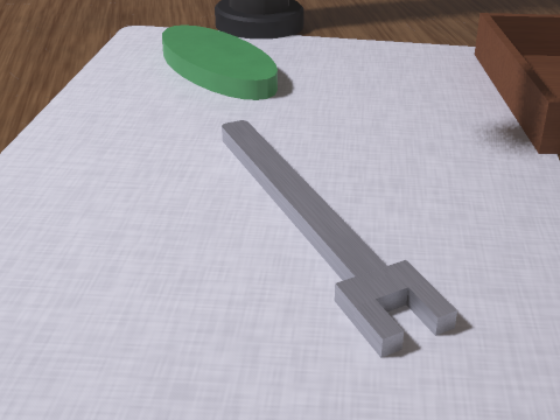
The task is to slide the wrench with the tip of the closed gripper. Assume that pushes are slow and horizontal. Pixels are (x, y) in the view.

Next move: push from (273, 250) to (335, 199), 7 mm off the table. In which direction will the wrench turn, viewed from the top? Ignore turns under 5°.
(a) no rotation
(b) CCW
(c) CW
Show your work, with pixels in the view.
In the view, it goes mostly right.
The center of mass is at (316, 220).
The push's line passes through the center of mass.
Pushing right, through the center of mass, slides it with almost no turn.
Answer: a
